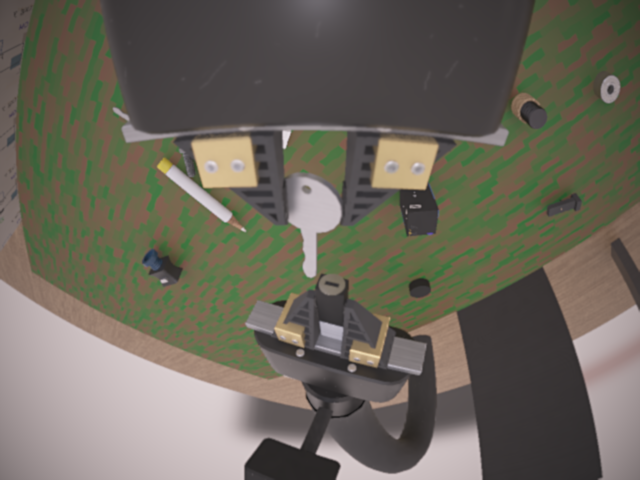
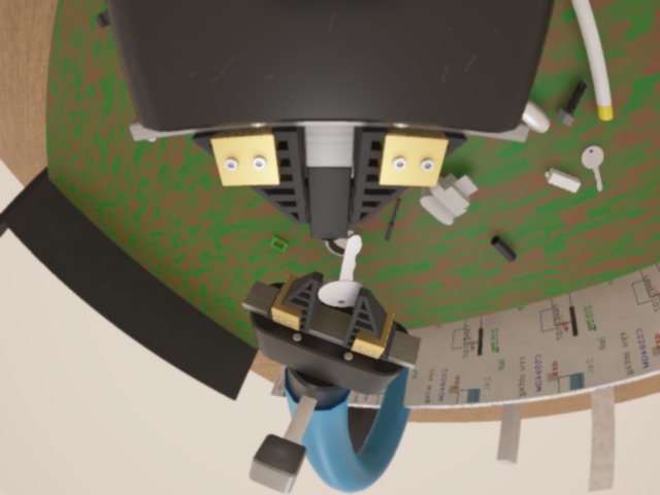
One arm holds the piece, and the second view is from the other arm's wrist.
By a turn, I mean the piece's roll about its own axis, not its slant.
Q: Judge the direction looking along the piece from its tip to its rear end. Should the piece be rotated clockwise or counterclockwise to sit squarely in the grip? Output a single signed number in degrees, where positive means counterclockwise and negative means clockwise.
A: -20
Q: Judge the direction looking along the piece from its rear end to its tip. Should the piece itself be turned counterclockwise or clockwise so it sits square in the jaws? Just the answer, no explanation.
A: Counterclockwise
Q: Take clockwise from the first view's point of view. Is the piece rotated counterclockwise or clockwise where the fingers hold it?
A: Clockwise
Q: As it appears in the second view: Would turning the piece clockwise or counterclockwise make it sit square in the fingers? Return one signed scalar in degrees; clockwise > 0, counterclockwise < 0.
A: 20
